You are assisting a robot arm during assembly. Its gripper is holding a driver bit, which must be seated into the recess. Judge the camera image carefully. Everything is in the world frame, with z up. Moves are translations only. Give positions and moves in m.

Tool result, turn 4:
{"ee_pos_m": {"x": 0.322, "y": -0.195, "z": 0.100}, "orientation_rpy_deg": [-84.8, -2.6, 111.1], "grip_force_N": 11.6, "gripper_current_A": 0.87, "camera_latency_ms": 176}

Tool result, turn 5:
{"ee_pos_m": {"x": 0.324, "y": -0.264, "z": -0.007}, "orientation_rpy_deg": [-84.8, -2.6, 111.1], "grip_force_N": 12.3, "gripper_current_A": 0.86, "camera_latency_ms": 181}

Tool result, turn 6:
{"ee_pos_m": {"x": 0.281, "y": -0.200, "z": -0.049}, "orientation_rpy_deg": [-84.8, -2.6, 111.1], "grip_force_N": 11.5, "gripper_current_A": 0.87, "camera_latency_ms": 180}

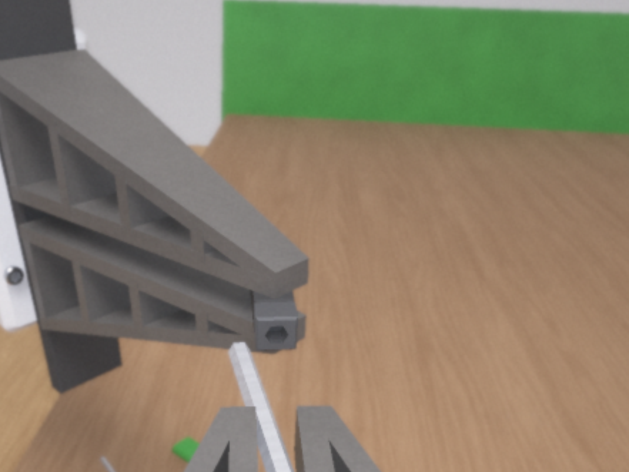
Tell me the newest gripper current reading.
0.87 A

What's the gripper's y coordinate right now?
-0.200 m

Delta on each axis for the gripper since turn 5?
{"x": -0.043, "y": 0.064, "z": -0.042}

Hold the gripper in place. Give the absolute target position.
{"x": 0.281, "y": -0.200, "z": -0.049}
